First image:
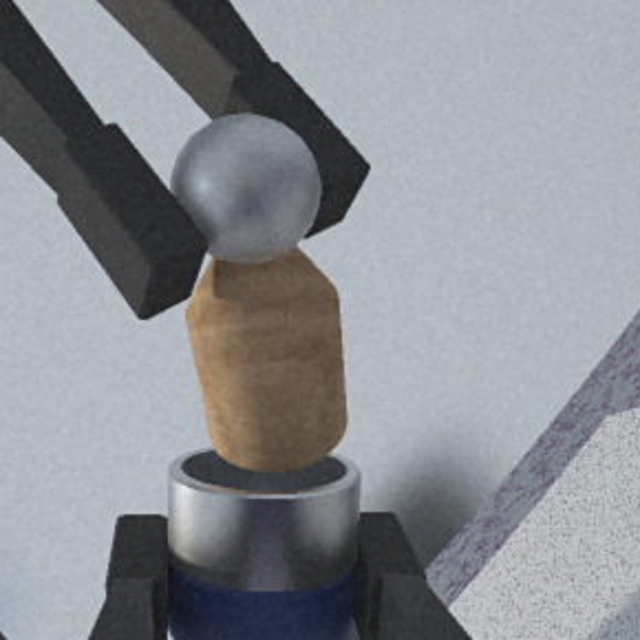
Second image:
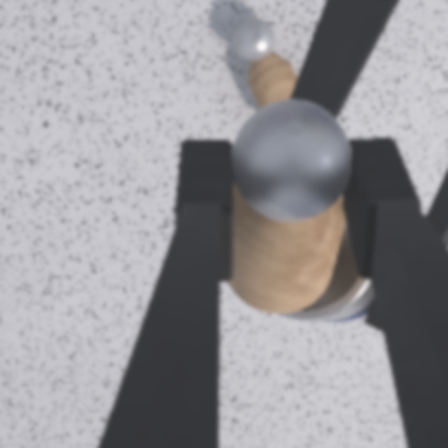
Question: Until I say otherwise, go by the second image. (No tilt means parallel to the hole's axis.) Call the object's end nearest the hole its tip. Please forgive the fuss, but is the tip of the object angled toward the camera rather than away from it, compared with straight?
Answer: No
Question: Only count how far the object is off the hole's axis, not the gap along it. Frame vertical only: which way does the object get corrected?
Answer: Toward the top
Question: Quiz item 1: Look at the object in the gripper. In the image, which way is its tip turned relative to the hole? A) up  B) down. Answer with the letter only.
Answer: B
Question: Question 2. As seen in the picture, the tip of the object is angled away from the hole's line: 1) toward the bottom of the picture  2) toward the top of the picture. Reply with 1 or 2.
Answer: 1
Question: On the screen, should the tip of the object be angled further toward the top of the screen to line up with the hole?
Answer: Yes
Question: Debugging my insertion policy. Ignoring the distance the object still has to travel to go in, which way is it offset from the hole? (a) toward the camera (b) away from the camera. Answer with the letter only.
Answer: b
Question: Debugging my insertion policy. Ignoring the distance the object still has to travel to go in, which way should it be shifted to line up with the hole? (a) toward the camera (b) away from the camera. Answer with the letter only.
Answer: a
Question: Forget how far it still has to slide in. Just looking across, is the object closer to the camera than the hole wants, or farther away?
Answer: farther away
